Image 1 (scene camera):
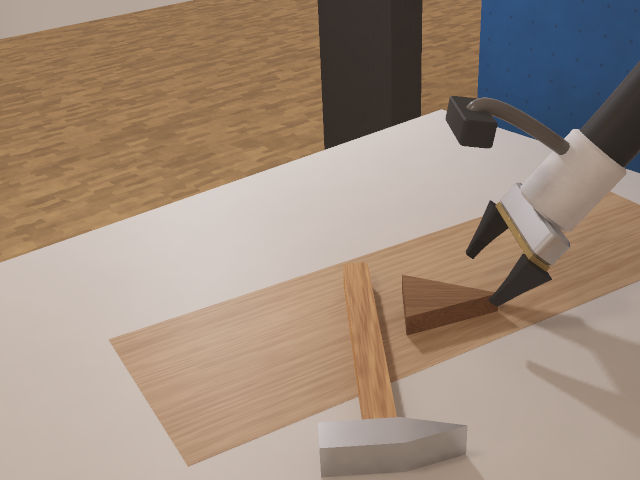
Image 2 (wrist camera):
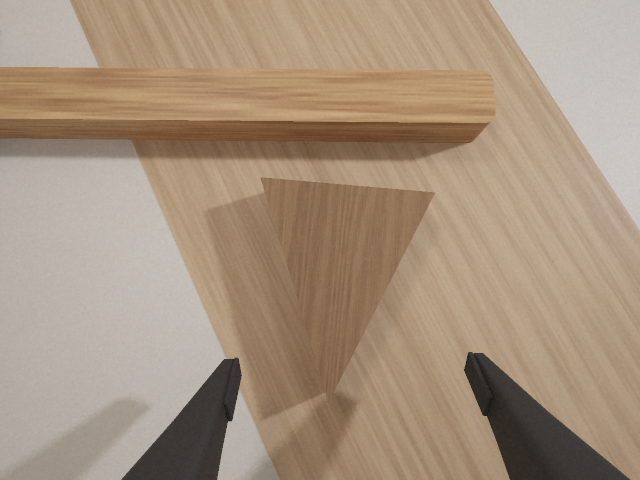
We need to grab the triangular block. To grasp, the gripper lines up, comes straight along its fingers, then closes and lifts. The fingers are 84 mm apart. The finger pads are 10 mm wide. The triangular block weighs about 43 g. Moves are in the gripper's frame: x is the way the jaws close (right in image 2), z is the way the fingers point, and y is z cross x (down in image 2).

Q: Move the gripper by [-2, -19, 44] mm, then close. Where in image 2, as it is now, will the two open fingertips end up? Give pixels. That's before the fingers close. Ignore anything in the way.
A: [247, 260] and [435, 255]

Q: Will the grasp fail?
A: No

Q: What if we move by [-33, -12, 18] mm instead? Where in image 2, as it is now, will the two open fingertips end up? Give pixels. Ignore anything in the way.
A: [161, 311] and [371, 305]
